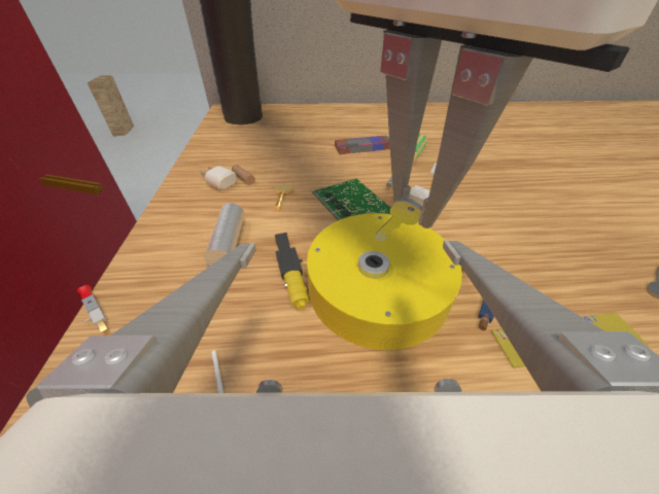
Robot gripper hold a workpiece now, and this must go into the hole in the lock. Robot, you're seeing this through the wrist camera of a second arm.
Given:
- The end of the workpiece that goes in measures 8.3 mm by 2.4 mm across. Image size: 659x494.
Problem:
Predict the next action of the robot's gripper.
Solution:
Swing the workpiece's back end 22° to the left and 20° away from the viewer, pivoting on its bottom. Turn it 30° clockwise, as seen from its back end. Move the workpiece 1 mm to the left and 1 mm toward the viewer. Then push it straight in.
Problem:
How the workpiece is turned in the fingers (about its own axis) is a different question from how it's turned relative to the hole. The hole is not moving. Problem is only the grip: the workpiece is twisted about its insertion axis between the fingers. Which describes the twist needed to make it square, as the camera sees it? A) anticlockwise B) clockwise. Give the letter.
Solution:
B
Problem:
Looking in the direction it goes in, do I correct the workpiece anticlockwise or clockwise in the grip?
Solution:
clockwise
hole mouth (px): (374, 261)
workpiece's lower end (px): (378, 238)
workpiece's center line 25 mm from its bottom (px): (394, 223)
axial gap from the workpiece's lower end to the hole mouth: 23 mm
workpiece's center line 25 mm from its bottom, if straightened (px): (382, 211)
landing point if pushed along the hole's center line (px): (375, 260)
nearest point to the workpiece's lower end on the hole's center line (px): (377, 239)
